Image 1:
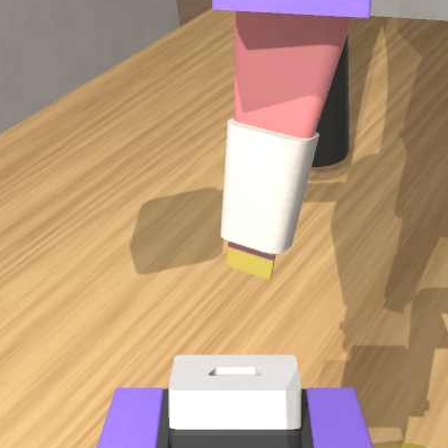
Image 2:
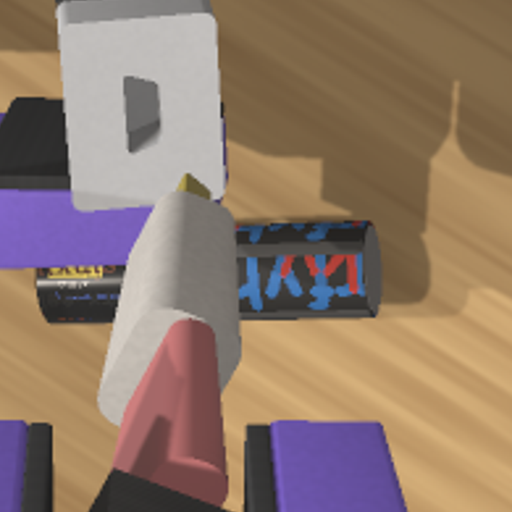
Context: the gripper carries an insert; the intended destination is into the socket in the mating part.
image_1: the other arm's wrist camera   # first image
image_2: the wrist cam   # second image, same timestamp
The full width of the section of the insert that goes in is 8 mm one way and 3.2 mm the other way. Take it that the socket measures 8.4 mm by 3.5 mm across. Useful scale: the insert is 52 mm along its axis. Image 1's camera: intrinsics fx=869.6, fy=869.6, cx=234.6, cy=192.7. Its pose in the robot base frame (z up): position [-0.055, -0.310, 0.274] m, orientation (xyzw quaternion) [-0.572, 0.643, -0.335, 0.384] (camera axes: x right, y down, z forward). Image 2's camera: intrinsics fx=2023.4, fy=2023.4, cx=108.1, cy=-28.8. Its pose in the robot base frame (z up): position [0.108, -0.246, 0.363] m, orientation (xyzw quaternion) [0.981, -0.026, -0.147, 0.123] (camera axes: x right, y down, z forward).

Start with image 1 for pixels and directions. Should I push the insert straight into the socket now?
Not yet. Tilt the insert's rear end 8° left and 9° farther from the camera, pivoting on its leading end. Roll it 26° counterclockwise, as seen from its rear end. Shift the insert 2.5 mm left and 2.5 mm closer to the camera. Then push it straight in.
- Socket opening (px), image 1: (235, 371)
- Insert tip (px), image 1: (251, 270)
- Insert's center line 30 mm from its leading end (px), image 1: (280, 83)
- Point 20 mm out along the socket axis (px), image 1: (235, 248)
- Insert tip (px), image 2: (184, 209)
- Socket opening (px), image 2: (143, 113)
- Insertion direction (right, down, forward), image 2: [-0.05, -0.35, 0.94]
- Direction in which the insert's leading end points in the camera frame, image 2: [0.08, -0.48, 0.87]
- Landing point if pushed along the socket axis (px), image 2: (169, 135)
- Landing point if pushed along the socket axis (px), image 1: (251, 365)
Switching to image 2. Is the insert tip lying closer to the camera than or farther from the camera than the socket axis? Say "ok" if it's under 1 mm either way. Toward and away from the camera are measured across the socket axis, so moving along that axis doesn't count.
Farther
